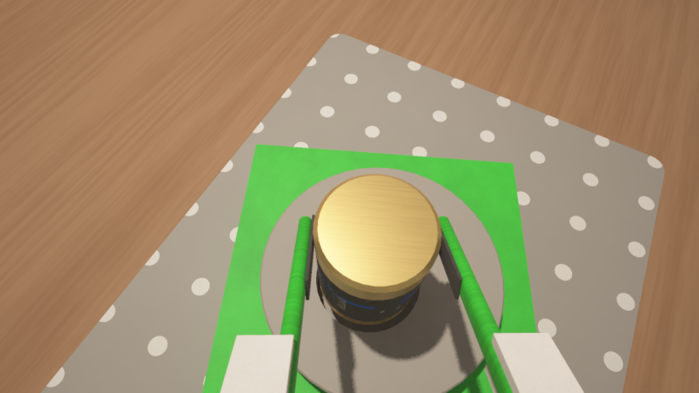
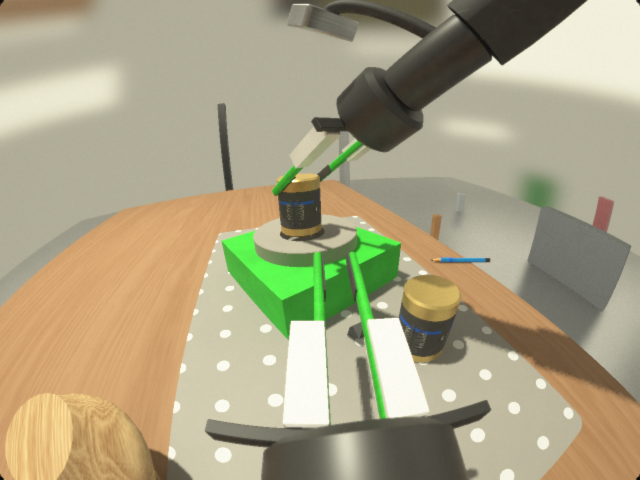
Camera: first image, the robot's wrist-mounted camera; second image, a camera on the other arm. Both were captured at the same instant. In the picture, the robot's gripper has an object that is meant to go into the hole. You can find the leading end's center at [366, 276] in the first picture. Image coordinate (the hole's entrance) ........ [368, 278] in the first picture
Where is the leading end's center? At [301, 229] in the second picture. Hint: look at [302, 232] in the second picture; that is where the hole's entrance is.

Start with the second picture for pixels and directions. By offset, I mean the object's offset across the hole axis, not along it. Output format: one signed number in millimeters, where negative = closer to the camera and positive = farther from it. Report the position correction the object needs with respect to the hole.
1
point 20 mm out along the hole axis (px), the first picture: [370, 267]
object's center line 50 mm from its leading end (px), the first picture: [374, 244]
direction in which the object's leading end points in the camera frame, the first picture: [-0.03, 0.47, 0.88]
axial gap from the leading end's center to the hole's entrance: 4 mm
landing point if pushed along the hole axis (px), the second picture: [301, 232]
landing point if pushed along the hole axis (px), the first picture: [366, 278]

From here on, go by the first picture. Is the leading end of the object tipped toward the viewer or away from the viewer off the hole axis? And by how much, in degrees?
0.0 deg
